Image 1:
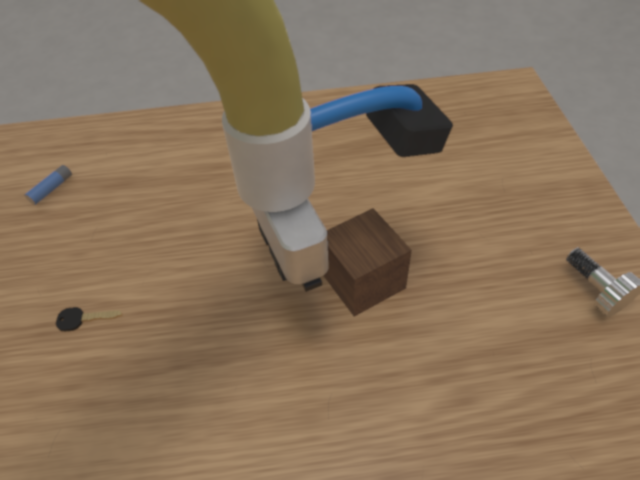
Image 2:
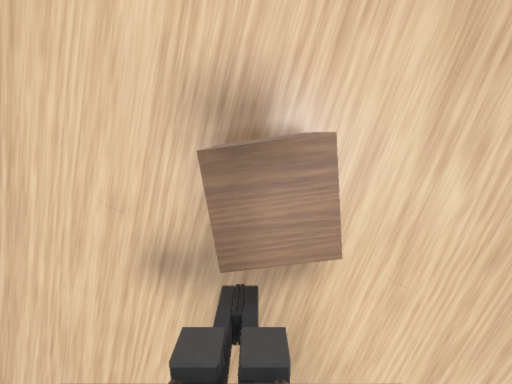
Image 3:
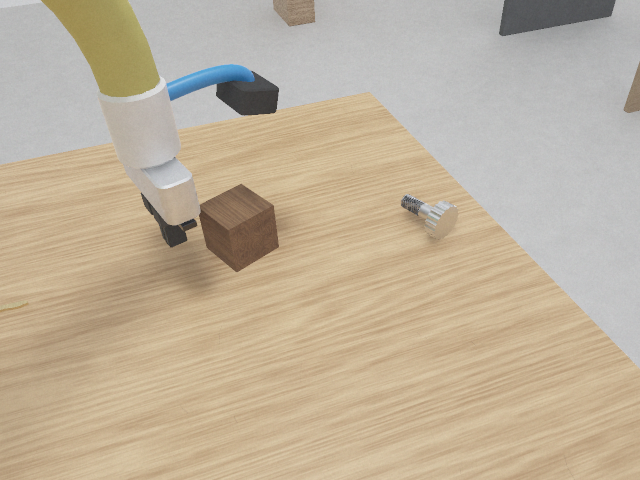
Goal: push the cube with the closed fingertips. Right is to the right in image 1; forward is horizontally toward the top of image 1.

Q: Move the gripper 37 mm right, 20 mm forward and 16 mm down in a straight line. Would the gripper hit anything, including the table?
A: Yes.
